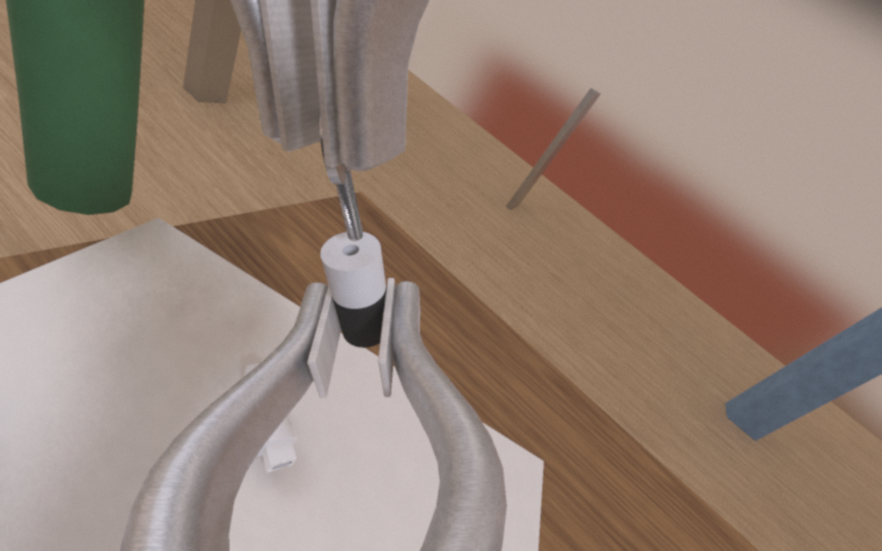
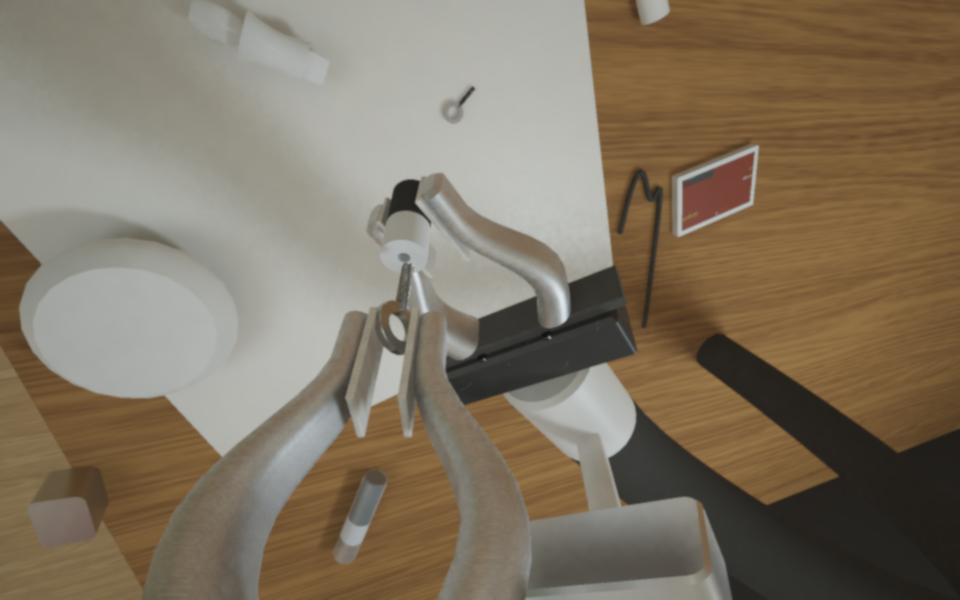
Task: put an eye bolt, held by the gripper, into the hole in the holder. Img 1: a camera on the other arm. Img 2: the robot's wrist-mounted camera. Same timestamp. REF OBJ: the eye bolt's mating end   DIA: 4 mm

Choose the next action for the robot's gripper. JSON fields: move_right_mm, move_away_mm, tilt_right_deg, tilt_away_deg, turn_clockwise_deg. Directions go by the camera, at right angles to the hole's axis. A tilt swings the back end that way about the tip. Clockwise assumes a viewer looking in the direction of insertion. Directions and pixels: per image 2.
{"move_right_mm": -1.8, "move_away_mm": 1.2, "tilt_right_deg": 2, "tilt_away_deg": 0, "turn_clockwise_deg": 0}
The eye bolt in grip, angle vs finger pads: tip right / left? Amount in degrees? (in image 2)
right, 2 deg
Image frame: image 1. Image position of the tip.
(355, 236)
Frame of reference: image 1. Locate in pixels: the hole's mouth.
(350, 250)
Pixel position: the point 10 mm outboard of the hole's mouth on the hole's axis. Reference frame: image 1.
(344, 219)
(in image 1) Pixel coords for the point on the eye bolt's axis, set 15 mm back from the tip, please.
(344, 185)
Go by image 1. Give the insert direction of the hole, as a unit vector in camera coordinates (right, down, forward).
[0.00, 0.70, 0.72]
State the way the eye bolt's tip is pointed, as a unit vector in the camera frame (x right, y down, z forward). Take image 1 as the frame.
[0.02, 0.71, 0.71]
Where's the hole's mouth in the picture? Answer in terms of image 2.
(403, 257)
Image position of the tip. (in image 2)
(408, 266)
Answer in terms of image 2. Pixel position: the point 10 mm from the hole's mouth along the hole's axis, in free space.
(400, 279)
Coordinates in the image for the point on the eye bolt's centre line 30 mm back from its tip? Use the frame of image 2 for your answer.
(394, 341)
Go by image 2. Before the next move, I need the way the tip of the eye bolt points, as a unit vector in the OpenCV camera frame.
[0.03, -0.77, 0.64]
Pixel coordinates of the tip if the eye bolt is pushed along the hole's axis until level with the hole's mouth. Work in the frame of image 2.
(409, 255)
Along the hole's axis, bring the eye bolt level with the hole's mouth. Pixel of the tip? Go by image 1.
(358, 250)
